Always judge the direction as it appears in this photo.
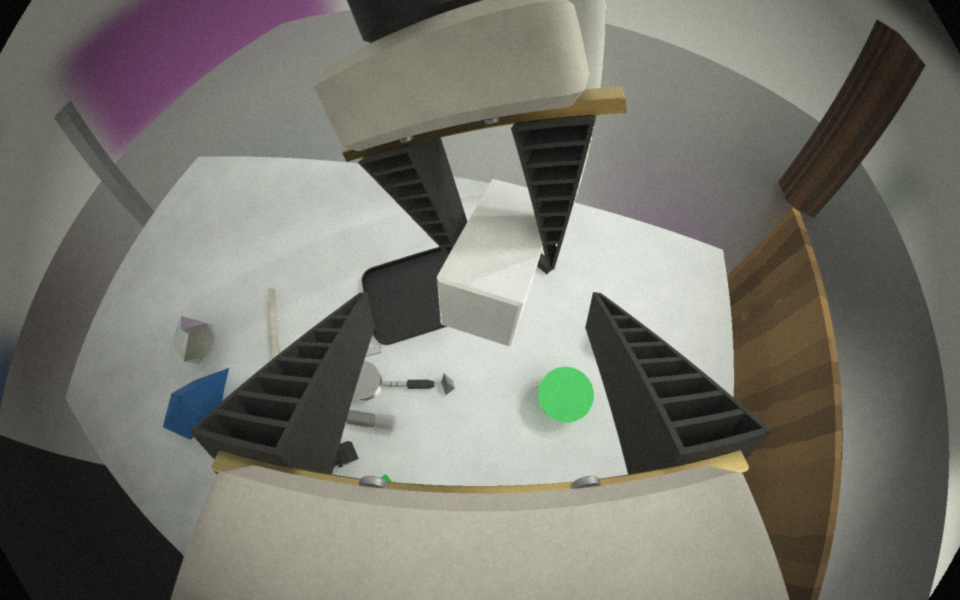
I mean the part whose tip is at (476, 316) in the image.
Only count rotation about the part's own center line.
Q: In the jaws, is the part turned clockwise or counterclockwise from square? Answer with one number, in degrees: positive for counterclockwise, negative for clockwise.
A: -21.5
